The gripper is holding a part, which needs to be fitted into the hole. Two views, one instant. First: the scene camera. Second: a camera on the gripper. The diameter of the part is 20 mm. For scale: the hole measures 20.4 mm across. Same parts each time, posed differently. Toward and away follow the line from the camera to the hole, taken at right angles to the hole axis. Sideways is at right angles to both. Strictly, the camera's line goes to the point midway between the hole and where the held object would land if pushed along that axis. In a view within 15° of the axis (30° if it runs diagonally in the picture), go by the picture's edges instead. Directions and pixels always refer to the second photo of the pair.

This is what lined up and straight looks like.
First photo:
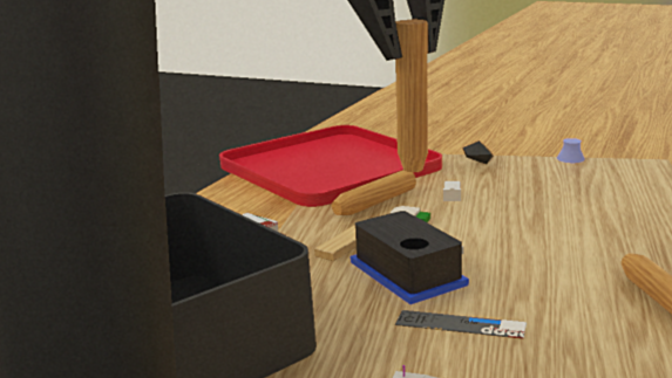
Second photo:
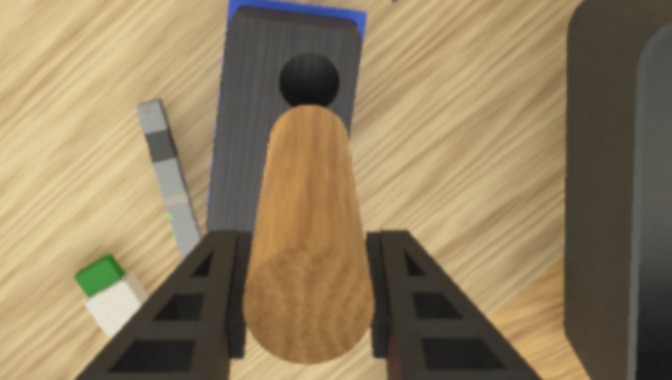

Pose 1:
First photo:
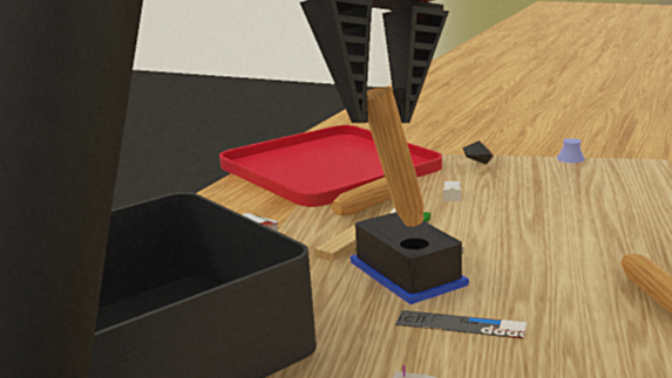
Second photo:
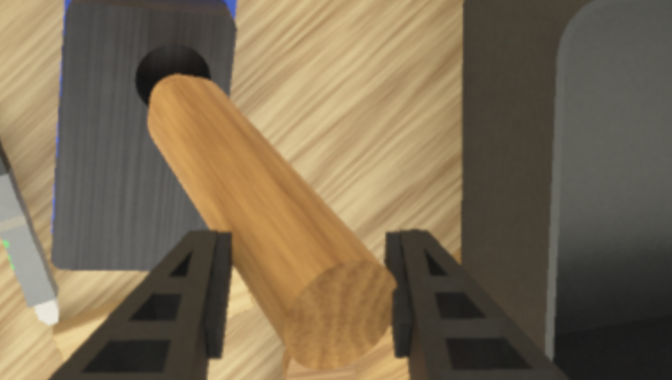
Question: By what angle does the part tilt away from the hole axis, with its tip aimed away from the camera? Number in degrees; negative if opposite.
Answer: -6
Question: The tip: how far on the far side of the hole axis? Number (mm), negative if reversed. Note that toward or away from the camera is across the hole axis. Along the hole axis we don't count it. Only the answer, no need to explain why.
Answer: -0.1
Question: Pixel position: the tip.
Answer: [175, 98]
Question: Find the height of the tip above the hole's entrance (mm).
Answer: 16.4

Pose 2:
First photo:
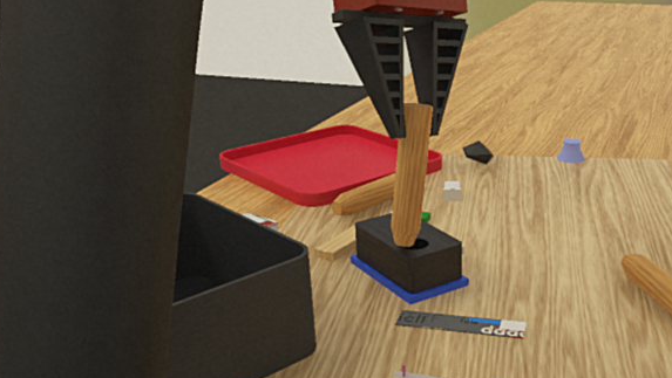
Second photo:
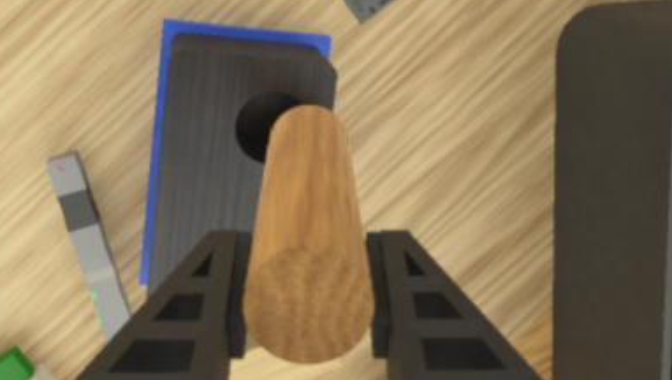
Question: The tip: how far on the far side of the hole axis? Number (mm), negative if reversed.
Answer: 3.6
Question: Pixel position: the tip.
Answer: [309, 129]
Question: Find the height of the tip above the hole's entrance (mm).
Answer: 3.1

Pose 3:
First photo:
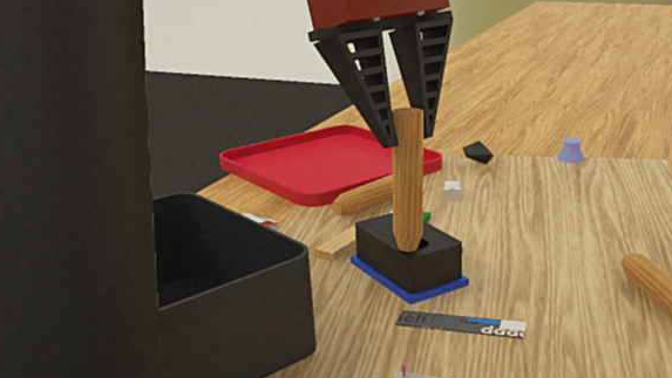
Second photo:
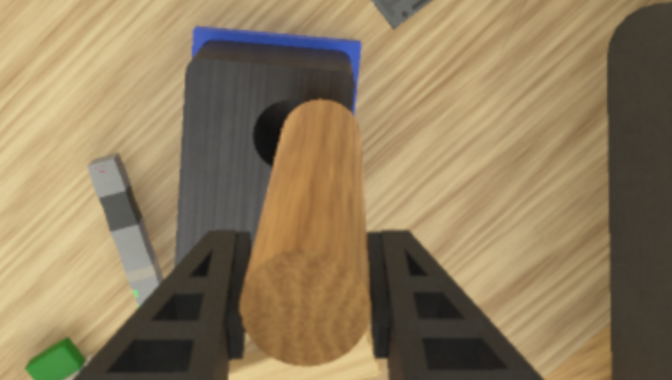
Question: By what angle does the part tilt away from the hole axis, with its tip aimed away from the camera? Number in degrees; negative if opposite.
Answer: -1
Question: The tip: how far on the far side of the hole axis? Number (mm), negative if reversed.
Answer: -4.3
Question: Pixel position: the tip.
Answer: [322, 123]
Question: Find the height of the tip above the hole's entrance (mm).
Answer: 0.7

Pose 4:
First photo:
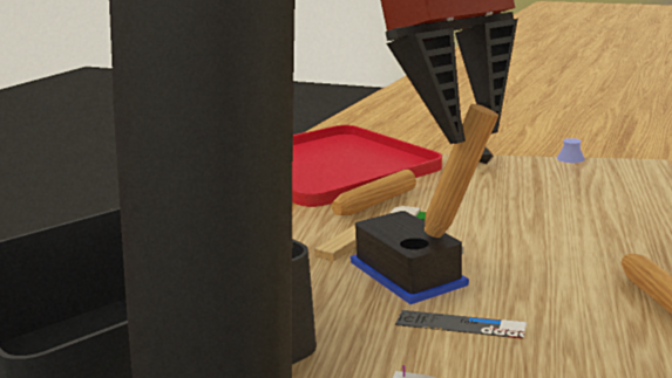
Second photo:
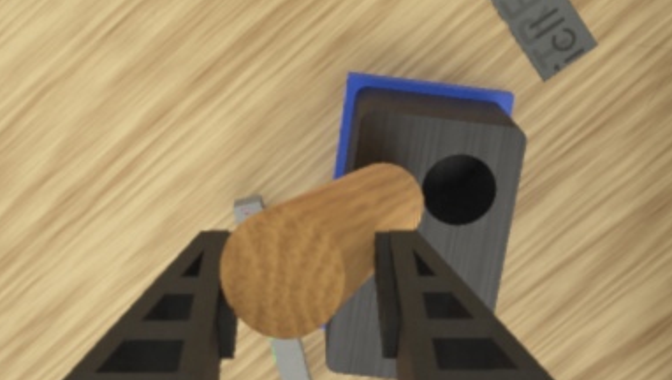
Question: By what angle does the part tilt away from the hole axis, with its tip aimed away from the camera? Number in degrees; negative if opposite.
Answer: 19
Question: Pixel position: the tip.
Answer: [392, 197]
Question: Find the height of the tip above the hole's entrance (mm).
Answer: 2.4

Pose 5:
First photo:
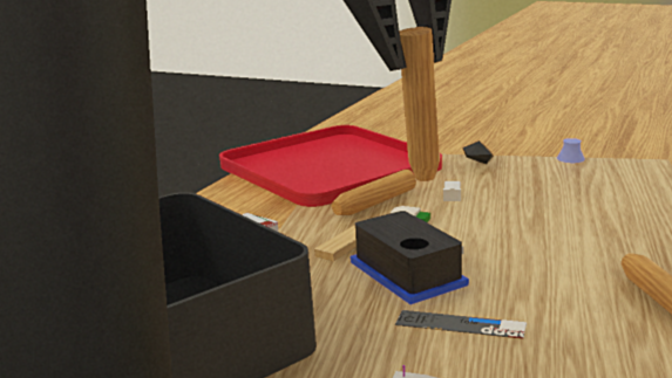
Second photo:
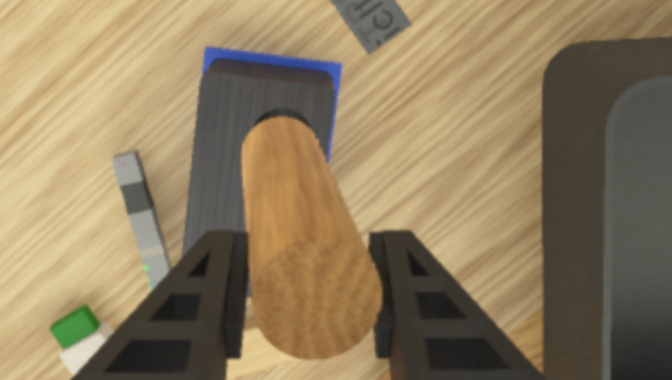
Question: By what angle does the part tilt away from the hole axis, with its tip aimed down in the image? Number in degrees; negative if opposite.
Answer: 1
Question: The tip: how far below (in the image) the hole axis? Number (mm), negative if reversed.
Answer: -13.0
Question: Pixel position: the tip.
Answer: [277, 143]
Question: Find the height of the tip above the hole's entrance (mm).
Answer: 51.7
